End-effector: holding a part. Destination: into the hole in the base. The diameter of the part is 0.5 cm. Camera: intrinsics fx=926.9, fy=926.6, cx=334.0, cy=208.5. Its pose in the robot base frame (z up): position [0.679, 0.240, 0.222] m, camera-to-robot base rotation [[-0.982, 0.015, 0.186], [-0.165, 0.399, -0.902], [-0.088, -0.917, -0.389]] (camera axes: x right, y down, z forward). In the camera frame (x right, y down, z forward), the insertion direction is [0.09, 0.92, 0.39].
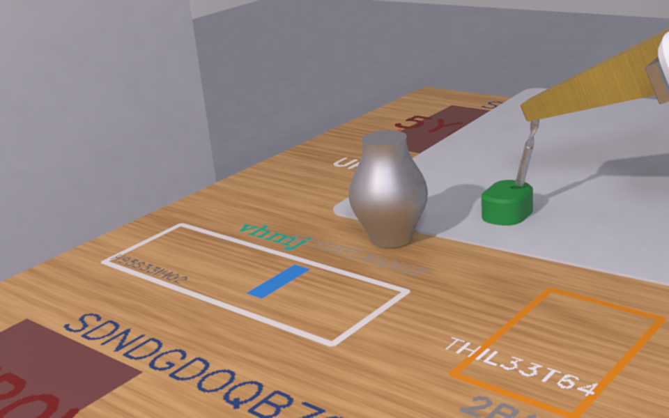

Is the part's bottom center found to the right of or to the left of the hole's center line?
right
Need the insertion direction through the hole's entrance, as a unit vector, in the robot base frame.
[0.00, 0.00, -1.00]
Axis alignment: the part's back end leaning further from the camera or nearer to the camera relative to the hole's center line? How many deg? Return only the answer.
7.2° nearer
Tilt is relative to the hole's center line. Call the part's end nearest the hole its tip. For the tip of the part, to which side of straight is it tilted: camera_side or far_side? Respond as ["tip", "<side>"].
["tip", "far_side"]
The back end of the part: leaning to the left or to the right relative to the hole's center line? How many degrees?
13.0° right
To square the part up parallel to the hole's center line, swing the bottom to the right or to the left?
right
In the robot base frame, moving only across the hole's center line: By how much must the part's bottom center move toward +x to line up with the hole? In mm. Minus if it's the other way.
2.0
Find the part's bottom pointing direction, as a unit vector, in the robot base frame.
[0.22, -0.12, -0.97]
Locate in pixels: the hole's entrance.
(515, 187)
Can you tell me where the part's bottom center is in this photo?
(519, 184)
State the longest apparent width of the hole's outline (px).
10
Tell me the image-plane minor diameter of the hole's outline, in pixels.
4
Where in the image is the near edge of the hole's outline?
(515, 189)
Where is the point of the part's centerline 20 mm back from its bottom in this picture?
(526, 154)
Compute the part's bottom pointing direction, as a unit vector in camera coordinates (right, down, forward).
[-0.11, 0.84, 0.53]
